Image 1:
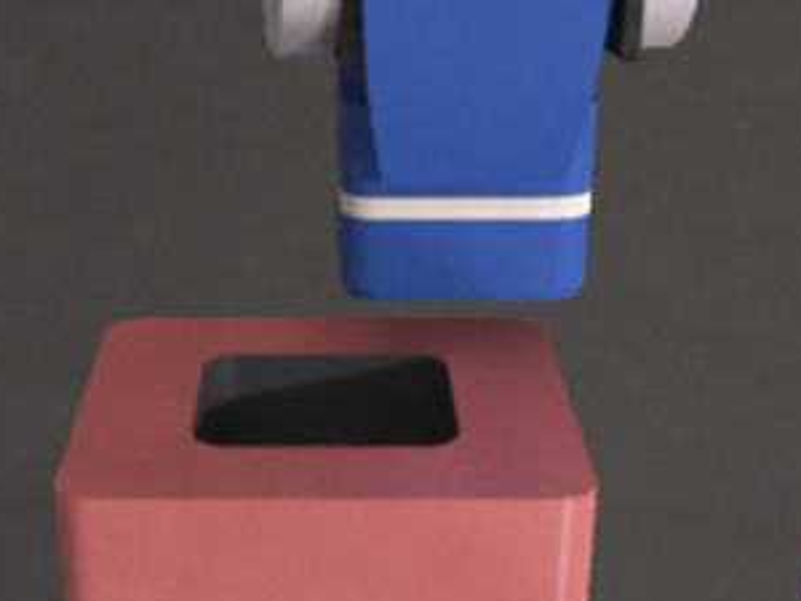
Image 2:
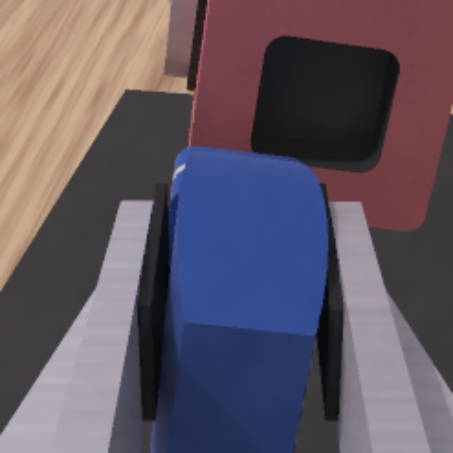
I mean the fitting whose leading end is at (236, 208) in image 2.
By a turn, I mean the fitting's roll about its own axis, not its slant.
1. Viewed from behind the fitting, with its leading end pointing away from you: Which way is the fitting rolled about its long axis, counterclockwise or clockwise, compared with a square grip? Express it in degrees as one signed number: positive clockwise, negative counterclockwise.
7
